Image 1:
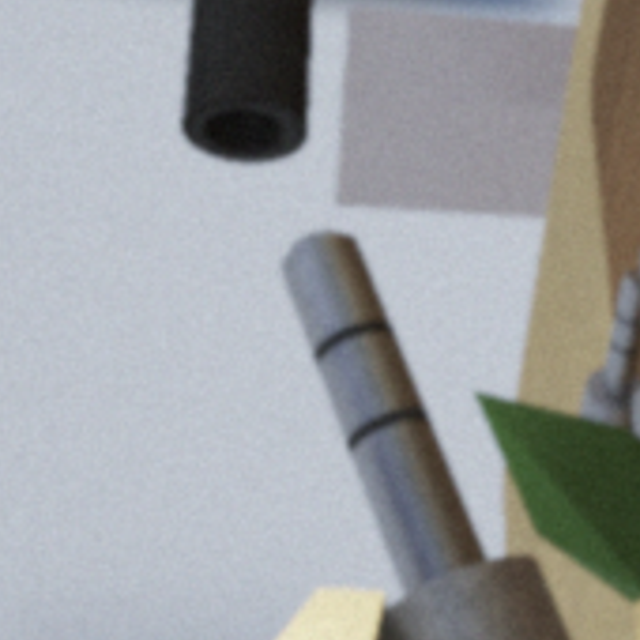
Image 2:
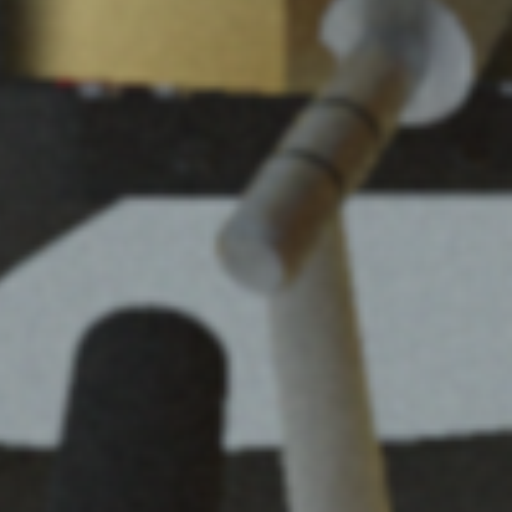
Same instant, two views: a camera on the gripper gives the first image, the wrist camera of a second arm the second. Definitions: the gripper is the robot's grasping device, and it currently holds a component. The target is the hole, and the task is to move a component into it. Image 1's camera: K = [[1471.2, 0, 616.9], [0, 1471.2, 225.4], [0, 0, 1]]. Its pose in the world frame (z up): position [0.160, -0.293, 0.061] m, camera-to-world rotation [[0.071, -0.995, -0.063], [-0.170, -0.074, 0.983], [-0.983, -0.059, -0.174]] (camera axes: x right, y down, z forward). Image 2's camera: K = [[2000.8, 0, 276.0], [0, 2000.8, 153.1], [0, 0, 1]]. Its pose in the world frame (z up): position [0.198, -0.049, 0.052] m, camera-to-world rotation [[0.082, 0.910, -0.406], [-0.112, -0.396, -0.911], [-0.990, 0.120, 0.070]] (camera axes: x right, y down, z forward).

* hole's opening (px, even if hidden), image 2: [151, 366]
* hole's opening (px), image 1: [245, 131]
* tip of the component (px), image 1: [315, 246]
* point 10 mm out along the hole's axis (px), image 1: [238, 239]
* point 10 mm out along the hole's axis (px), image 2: [163, 271]
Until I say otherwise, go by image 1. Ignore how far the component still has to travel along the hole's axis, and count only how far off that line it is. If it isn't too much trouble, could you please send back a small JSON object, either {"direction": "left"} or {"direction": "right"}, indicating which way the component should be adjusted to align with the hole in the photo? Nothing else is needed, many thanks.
{"direction": "left"}
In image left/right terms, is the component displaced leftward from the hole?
No
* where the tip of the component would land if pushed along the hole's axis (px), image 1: [319, 129]
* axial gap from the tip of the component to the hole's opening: 10.8 mm
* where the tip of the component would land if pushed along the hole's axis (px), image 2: [245, 366]
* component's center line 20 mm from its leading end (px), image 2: [352, 117]
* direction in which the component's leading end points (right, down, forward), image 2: [-0.37, 0.52, -0.77]
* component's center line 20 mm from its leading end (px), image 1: [404, 471]
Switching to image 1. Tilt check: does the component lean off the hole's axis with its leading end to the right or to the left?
left
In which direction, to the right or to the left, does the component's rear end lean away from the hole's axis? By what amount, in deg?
20 degrees right
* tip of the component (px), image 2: [251, 264]
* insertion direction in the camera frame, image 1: [-0.07, -0.88, 0.48]
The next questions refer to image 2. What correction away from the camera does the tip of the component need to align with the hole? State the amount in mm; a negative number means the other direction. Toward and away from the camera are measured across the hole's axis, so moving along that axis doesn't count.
+0.7
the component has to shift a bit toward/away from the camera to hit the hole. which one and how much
away, 0.7 mm
